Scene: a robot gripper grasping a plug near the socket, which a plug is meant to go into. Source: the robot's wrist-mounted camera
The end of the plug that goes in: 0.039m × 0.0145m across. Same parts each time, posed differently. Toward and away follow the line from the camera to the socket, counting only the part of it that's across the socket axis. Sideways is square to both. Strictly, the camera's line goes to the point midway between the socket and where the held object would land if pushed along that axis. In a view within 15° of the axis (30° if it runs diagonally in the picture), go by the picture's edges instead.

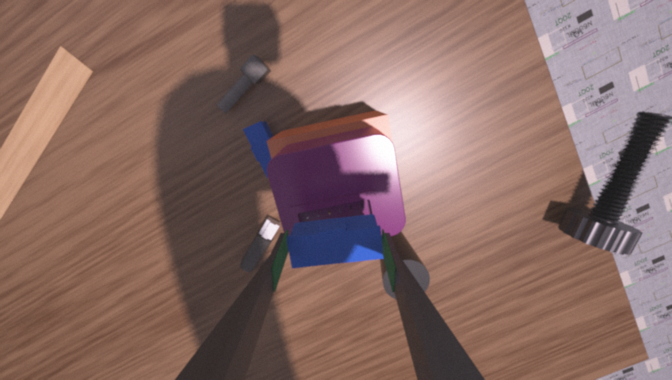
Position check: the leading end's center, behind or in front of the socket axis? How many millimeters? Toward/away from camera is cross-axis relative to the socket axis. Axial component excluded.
0.0 mm
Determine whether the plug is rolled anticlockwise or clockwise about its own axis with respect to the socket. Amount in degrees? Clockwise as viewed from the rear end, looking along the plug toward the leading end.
clockwise, 5°
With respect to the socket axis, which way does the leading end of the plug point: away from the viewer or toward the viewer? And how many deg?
0°
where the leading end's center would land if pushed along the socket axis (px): (335, 218)

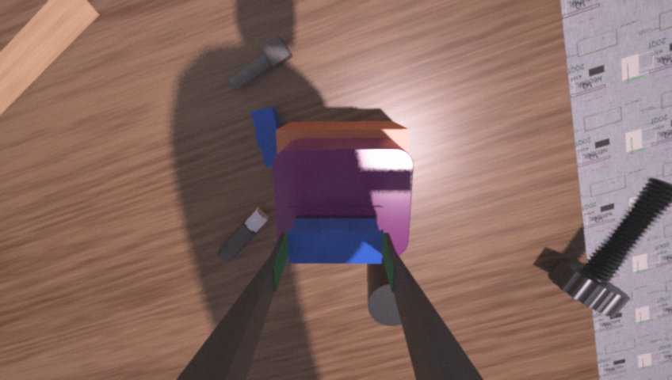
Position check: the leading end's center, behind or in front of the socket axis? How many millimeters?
0.0 mm
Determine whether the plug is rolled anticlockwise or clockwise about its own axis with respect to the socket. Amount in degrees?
0°
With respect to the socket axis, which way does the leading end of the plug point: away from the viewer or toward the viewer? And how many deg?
0°
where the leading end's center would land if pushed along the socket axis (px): (335, 228)

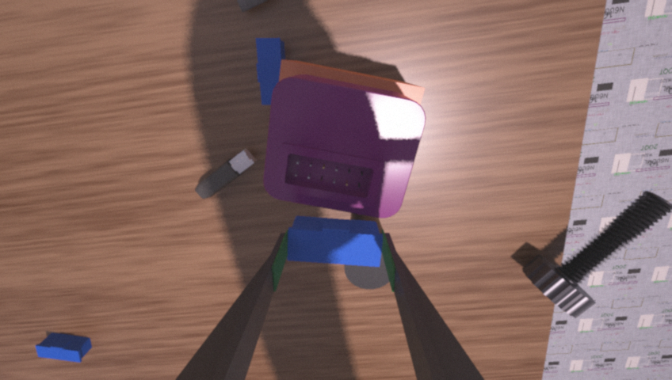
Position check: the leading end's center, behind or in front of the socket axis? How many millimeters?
behind, 27.2 mm
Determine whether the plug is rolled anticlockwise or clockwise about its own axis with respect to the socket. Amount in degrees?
anticlockwise, 6°
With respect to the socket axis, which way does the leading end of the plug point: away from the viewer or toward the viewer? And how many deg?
away, 5°
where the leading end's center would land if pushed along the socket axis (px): (335, 229)

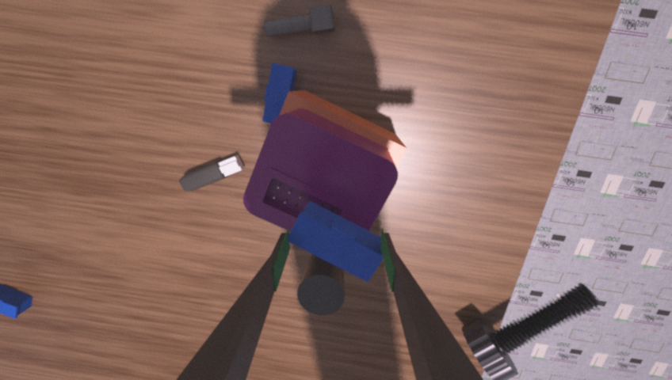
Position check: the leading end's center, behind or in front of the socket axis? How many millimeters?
behind, 3.2 mm
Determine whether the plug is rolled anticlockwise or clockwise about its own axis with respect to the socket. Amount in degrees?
clockwise, 2°
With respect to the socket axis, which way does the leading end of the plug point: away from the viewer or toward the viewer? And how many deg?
toward, 2°
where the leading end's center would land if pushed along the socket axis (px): (340, 222)

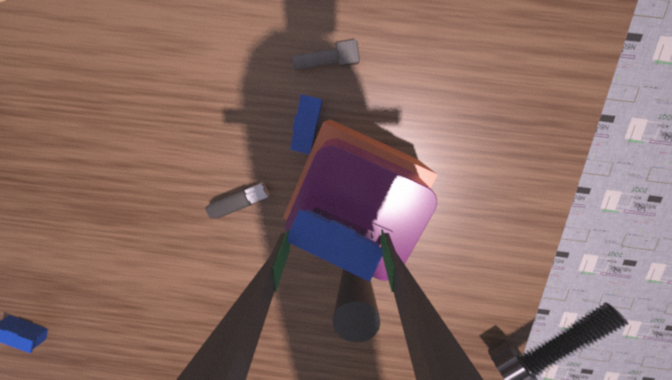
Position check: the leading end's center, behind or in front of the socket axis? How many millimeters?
in front, 1.3 mm
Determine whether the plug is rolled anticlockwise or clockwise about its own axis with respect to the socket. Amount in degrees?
clockwise, 1°
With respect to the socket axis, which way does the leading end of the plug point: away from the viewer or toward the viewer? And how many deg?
away, 15°
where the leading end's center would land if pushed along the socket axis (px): (337, 230)

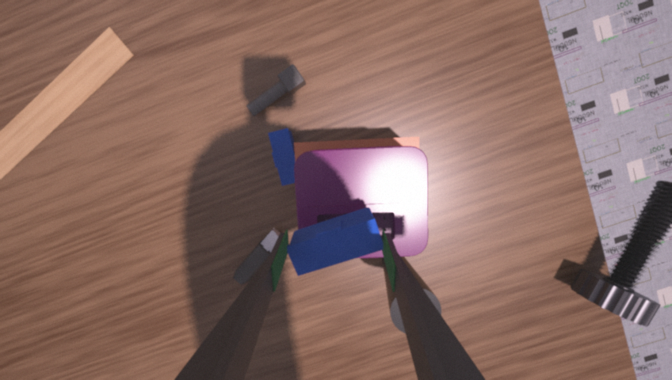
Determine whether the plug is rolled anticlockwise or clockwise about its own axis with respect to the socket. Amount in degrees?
anticlockwise, 17°
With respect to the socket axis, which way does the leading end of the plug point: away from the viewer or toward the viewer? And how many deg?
toward, 9°
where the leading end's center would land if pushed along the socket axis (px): (336, 227)

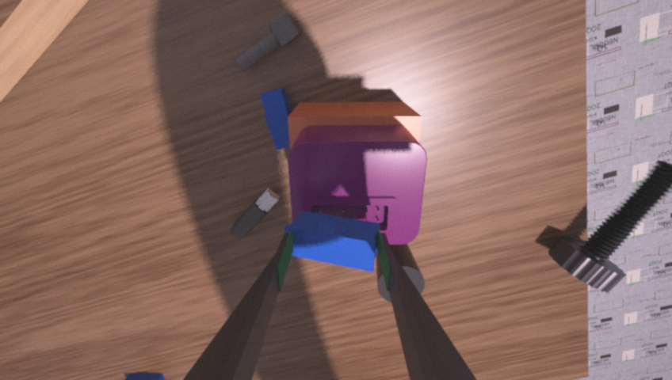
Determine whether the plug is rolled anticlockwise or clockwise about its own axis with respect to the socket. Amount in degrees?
clockwise, 1°
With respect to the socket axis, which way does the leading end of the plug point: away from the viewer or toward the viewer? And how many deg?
0°
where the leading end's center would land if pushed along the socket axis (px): (339, 218)

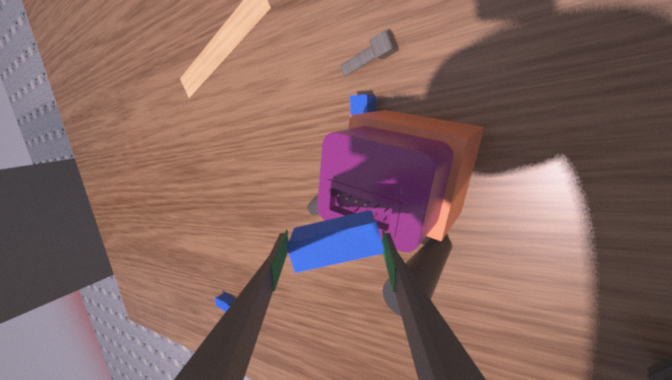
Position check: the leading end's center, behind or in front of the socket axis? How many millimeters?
in front, 3.1 mm
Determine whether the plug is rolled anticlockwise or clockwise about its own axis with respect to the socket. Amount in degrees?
anticlockwise, 21°
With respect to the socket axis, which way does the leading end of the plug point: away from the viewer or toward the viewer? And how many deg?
away, 26°
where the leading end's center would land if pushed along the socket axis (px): (365, 211)
